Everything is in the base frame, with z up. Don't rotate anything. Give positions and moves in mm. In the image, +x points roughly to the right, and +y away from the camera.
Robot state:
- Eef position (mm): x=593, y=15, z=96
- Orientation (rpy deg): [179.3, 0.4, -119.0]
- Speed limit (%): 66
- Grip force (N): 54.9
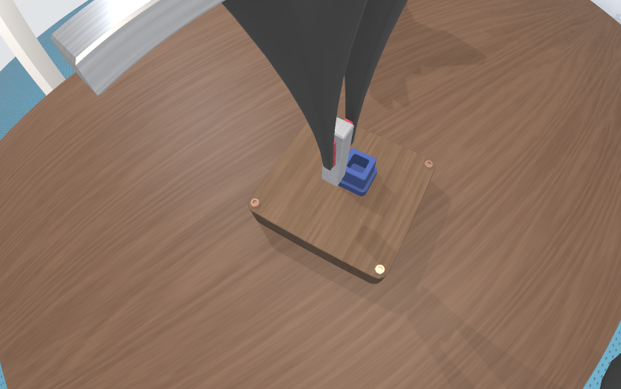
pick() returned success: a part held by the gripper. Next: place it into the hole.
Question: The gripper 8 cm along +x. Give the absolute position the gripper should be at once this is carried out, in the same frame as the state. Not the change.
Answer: x=673, y=15, z=96
